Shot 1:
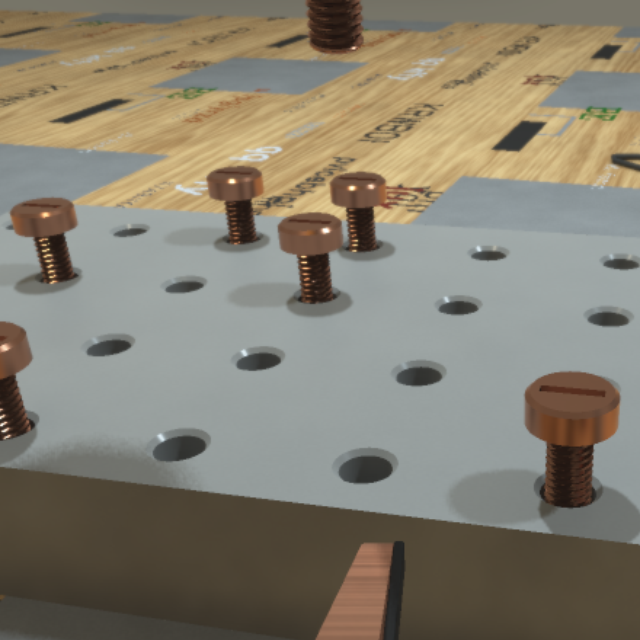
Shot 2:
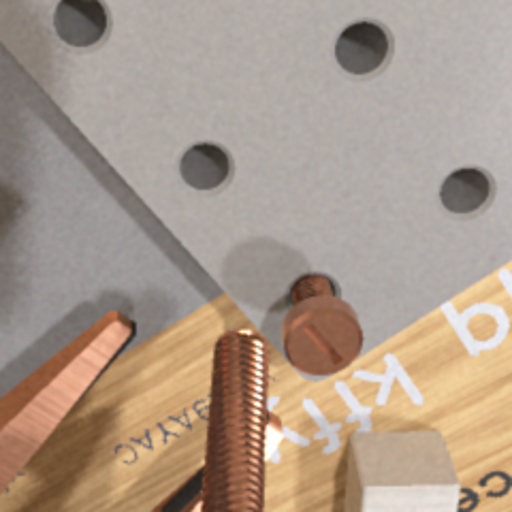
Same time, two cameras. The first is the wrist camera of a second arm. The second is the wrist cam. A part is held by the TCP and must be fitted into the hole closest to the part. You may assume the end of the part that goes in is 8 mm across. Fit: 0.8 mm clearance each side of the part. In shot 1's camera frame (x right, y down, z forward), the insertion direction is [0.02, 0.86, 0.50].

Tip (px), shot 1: (336, 44)
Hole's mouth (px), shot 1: (365, 465)
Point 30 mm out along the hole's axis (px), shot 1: (351, 307)
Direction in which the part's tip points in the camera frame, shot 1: [-0.03, 0.74, 0.67]
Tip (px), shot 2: (241, 348)
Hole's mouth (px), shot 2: (204, 169)
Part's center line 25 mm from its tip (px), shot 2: (233, 484)
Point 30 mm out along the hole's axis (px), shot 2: (210, 240)
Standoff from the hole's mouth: 69.1 mm
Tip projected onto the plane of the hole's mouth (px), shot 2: (219, 155)
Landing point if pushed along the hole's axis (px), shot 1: (369, 453)
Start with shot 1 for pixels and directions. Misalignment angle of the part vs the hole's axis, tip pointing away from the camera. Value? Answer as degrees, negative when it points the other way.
12
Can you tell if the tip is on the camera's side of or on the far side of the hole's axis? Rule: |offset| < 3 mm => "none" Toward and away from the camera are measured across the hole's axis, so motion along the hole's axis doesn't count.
Far side
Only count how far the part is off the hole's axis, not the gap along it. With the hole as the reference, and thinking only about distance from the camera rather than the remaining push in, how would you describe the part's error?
Further from the camera than the target
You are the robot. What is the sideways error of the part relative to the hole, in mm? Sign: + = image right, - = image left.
+0.9 mm
